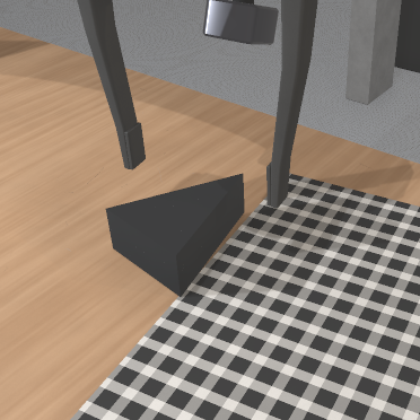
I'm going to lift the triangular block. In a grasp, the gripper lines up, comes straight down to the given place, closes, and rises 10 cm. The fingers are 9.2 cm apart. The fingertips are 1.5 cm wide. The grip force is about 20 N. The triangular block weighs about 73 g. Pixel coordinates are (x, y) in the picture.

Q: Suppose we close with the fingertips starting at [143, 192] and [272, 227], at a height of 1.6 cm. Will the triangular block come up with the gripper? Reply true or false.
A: true
